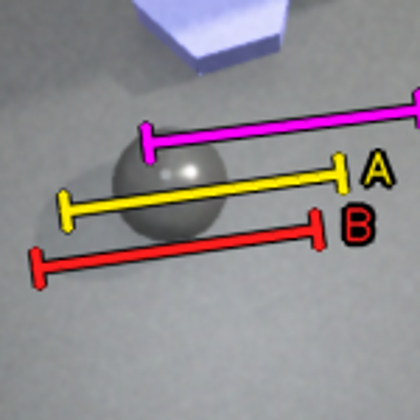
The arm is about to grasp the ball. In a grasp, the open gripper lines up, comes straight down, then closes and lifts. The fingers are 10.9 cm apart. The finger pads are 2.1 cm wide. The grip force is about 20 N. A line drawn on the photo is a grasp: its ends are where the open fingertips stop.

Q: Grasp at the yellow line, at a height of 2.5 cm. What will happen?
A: It's held firmly, and lifts cleanly.
